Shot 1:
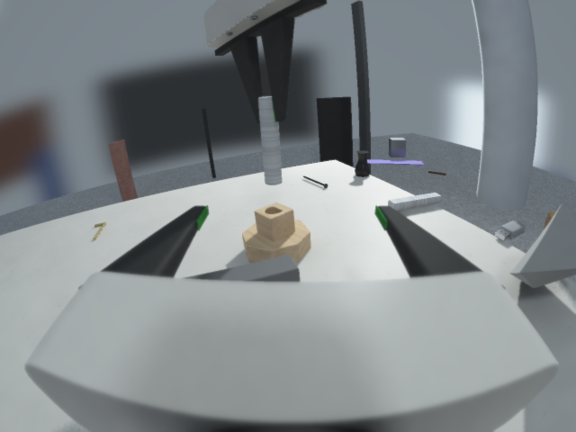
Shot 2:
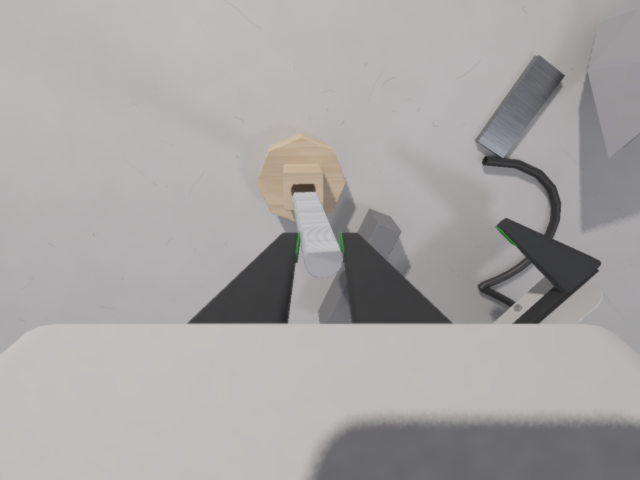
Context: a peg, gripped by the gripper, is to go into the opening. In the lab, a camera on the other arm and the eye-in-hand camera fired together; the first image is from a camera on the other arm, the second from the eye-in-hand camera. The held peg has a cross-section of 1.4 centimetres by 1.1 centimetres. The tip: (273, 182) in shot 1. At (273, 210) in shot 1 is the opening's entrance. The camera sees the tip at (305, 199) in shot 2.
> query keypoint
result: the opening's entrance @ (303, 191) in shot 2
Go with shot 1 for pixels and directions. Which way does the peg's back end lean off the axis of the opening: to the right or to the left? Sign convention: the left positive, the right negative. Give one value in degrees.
-1.7
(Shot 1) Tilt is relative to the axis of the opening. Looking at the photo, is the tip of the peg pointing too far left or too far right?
It's pointing too far left.
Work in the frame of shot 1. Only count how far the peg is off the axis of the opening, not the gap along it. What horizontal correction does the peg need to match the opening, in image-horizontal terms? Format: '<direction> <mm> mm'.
left 2.6 mm
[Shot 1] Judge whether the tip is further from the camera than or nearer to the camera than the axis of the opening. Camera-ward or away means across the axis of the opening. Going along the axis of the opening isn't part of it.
Further
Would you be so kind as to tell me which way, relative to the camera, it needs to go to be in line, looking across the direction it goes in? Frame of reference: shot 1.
Toward the camera
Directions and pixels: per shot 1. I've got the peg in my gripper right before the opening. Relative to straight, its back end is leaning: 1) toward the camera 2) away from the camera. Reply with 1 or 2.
1
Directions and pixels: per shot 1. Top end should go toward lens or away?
away
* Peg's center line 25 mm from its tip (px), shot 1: (271, 151)
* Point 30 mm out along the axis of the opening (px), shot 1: (269, 174)
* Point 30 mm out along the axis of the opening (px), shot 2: (305, 209)
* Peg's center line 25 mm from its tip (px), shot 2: (310, 216)
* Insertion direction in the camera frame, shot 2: [-0.08, -0.44, 0.90]
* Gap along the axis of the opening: 23.0 mm
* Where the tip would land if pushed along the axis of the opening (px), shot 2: (303, 186)
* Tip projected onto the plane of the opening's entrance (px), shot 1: (276, 208)
